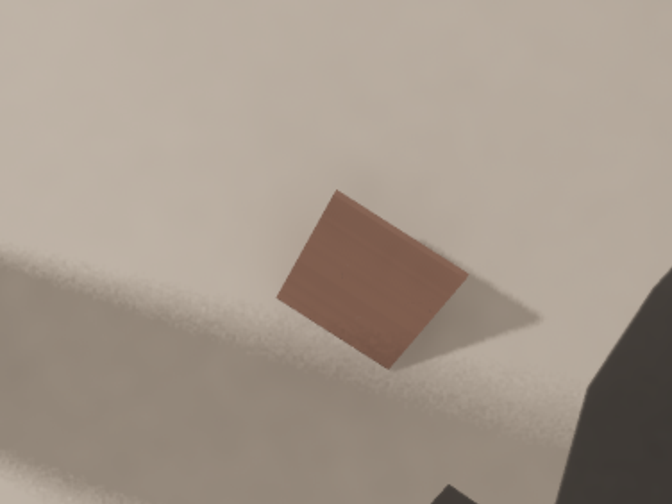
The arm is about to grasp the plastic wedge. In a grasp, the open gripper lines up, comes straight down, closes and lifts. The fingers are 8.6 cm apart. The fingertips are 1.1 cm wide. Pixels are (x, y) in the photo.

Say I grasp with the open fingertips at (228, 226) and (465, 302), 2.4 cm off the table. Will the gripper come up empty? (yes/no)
no
